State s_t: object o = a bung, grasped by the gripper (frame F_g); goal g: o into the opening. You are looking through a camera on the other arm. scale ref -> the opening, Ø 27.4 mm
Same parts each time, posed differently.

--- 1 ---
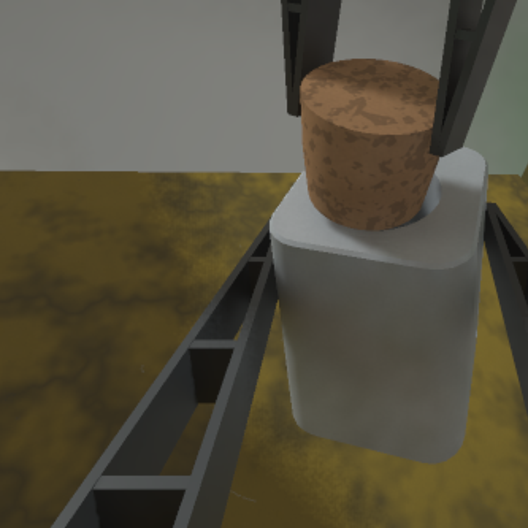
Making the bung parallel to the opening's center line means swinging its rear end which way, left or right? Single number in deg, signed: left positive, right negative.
+7
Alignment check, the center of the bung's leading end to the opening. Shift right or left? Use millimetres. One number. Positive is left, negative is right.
-2
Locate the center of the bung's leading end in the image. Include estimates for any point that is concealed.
(366, 189)
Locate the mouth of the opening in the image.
(377, 188)
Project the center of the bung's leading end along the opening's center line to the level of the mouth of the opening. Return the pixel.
(366, 198)

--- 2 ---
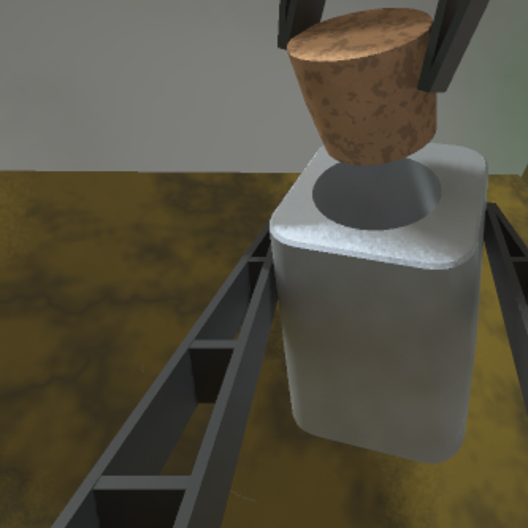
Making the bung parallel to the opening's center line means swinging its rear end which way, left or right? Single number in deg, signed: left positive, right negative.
-9
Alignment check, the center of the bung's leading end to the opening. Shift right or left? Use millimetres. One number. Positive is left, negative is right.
+1
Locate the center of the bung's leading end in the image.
(380, 133)
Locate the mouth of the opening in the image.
(377, 188)
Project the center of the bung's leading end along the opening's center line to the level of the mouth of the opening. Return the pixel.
(381, 179)

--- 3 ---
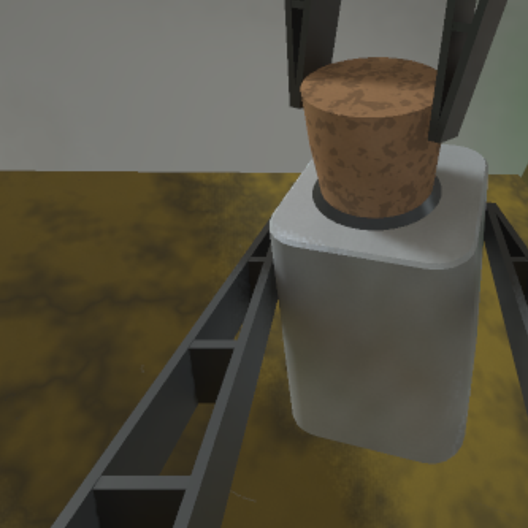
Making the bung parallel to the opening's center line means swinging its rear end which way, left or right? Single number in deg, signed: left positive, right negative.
0
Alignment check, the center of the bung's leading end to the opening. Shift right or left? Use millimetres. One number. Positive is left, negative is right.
0
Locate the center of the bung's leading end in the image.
(377, 182)
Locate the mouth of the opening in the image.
(377, 188)
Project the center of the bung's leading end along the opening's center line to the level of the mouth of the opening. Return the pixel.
(377, 188)

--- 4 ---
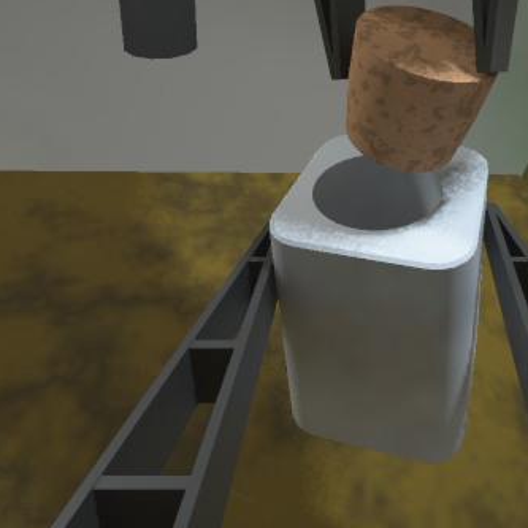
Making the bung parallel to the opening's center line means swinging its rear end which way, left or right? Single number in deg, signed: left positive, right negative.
+14
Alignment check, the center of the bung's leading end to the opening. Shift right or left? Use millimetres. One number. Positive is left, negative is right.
+5
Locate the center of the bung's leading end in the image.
(400, 133)
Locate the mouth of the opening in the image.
(377, 188)
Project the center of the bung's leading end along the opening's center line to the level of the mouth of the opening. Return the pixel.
(400, 177)
